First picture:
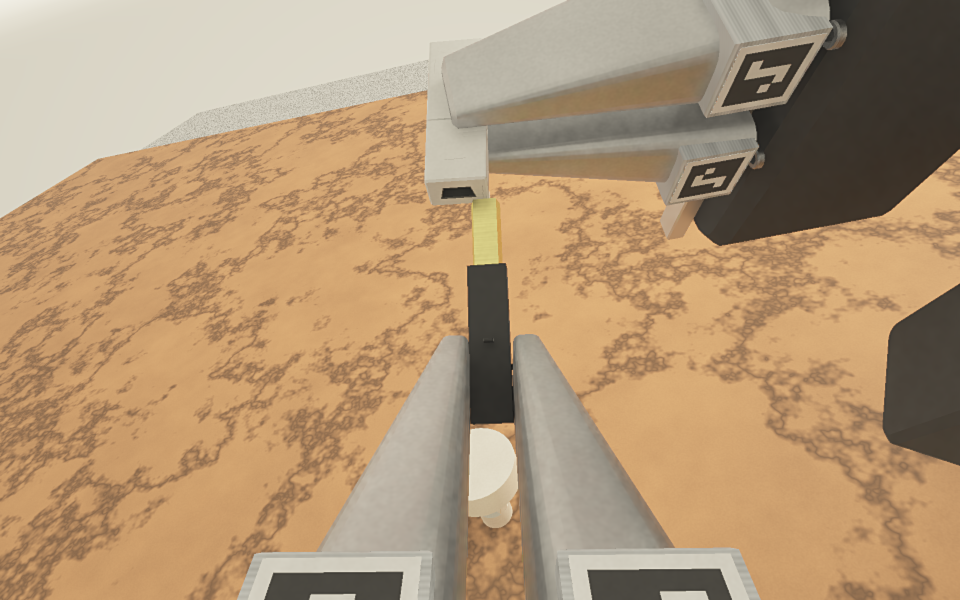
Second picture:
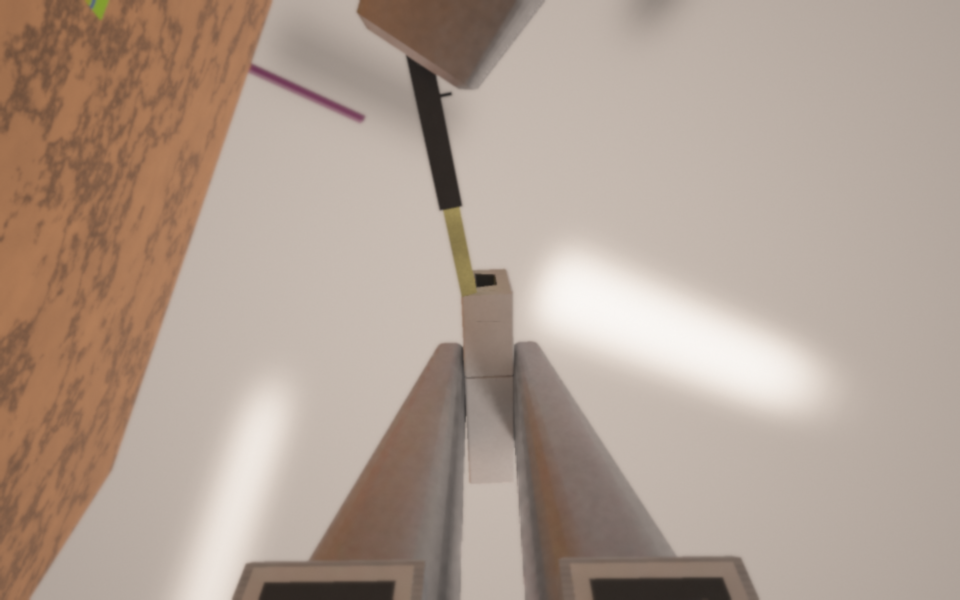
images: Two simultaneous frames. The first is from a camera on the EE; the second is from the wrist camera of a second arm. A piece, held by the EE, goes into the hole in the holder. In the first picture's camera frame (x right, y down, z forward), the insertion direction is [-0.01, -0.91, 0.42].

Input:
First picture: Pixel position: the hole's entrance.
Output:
(457, 192)
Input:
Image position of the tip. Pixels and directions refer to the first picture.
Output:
(484, 201)
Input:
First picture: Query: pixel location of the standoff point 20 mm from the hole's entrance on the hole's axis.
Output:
(457, 282)
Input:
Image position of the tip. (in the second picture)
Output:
(468, 289)
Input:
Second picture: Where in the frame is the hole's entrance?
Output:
(485, 279)
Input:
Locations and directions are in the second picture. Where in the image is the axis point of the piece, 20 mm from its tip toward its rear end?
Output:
(442, 164)
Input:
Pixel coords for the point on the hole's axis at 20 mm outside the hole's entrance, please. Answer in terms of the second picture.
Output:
(482, 159)
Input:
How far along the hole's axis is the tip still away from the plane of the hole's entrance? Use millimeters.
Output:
0 mm
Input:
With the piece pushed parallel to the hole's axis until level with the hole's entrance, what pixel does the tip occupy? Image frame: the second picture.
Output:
(468, 291)
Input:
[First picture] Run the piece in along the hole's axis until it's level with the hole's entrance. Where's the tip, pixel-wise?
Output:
(484, 199)
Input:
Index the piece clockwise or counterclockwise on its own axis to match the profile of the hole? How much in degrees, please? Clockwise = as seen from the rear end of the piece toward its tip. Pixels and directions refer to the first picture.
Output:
Clockwise, 2°
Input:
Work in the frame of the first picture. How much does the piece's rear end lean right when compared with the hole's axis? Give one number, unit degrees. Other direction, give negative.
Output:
1
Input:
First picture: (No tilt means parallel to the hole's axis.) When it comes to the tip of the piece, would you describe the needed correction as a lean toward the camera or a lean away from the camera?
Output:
Away
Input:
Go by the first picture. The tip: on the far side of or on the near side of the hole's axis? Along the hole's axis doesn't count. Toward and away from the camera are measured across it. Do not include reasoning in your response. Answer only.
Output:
Far side
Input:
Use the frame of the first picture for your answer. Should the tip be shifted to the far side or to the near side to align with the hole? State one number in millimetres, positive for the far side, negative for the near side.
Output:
-2
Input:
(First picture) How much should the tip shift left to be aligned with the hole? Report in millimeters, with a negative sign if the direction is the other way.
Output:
5
